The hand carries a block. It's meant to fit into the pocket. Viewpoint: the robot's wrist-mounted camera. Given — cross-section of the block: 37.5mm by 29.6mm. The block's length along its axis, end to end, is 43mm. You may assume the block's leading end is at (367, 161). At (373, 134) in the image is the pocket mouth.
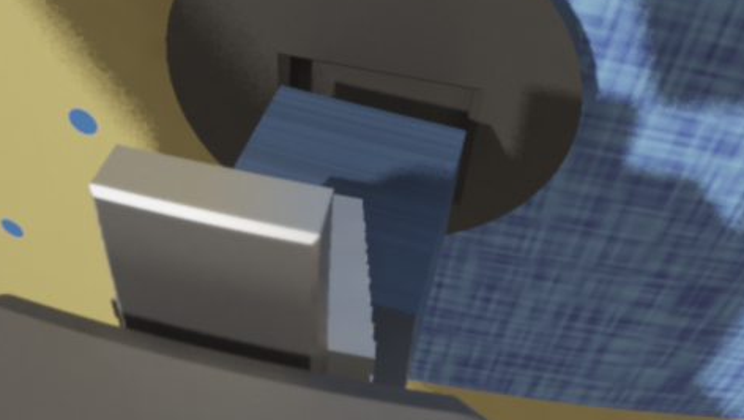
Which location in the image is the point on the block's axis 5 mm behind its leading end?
(360, 177)

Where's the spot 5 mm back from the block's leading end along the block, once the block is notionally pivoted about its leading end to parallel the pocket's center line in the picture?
(362, 178)

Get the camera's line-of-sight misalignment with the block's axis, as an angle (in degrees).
47

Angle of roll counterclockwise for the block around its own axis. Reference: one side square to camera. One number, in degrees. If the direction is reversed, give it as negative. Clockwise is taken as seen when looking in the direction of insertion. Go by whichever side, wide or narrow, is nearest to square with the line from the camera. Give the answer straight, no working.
12

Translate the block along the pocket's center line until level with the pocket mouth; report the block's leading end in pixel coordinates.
(374, 133)

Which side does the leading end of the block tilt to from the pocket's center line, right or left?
Right

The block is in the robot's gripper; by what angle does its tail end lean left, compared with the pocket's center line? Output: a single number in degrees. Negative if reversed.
5

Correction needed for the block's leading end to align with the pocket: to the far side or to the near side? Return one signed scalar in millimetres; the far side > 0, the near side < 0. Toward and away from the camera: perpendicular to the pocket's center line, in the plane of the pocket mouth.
0.2

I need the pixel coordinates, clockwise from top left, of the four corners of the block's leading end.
(281, 84), (466, 130), (446, 228), (283, 186)

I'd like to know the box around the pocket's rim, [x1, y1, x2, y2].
[287, 62, 473, 198]
